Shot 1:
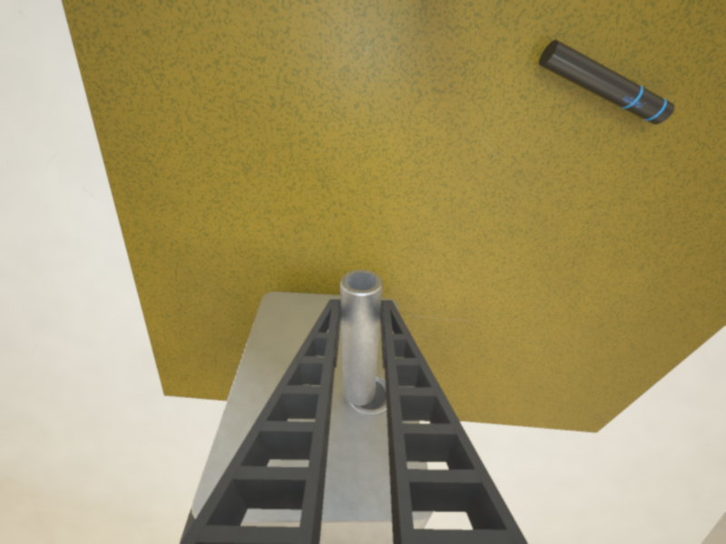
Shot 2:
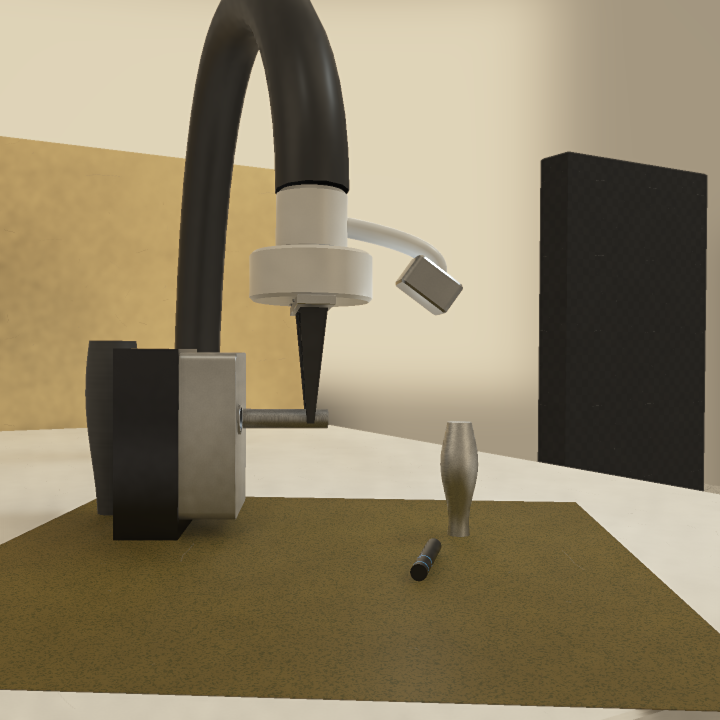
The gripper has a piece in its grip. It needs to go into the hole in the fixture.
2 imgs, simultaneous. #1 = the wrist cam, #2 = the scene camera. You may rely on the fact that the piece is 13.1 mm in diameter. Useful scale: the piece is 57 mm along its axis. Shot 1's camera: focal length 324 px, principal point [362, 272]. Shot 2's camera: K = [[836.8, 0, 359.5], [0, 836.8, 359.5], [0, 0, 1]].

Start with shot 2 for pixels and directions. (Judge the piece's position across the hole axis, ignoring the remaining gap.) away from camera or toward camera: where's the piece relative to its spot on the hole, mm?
away from camera, 4 mm

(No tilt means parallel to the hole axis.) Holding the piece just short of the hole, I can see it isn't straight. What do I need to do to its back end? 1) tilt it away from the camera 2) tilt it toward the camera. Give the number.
2

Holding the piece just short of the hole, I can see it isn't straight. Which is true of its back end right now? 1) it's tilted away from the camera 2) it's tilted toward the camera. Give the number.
1

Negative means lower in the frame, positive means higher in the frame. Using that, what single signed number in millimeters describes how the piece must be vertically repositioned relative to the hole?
-1 mm

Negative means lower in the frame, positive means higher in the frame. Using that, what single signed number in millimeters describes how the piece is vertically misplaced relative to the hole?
+1 mm
